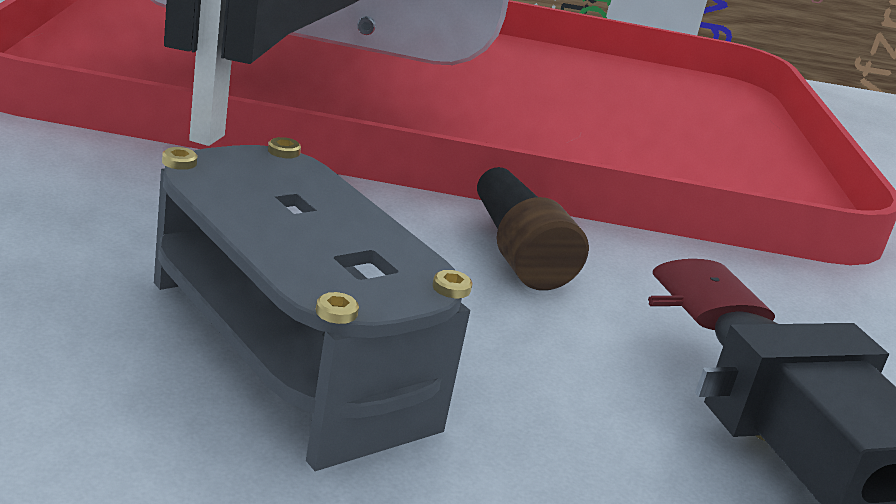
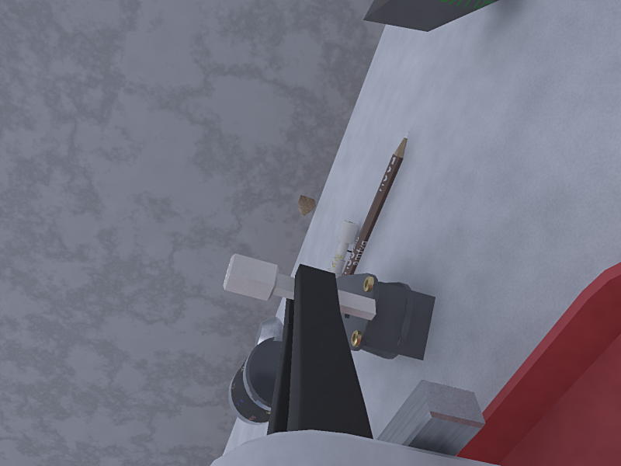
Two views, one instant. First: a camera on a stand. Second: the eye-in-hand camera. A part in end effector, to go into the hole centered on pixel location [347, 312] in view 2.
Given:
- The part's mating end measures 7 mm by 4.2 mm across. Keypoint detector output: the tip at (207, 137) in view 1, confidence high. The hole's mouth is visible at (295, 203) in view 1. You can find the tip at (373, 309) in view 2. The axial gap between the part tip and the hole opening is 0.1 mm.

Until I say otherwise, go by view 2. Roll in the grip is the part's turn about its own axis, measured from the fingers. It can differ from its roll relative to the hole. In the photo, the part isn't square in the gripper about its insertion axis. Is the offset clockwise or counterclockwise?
Clockwise
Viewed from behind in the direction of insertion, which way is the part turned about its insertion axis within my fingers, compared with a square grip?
Clockwise
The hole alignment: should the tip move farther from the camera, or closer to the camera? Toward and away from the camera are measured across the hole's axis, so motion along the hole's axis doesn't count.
Farther
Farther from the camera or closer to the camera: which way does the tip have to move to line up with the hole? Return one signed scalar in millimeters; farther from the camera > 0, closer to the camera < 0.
31.0
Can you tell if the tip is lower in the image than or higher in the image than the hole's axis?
Higher
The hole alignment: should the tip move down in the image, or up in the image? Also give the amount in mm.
Down, 3.9 mm
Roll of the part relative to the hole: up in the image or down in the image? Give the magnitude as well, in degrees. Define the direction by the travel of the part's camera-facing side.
Down, 53 deg
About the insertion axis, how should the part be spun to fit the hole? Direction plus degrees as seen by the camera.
CCW 53°
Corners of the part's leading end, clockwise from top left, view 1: (189, 140), (205, 129), (224, 135), (208, 145)
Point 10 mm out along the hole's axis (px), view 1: (301, 153)
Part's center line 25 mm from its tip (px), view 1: (217, 17)
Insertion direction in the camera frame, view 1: [-0.18, 0.88, 0.45]
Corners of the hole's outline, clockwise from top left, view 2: (346, 307), (351, 308), (348, 318), (343, 317)
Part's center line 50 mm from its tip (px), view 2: (249, 276)
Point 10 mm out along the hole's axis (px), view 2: (327, 307)
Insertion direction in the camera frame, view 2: [0.94, 0.28, 0.18]
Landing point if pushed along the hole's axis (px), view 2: (373, 310)
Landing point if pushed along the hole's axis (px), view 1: (207, 138)
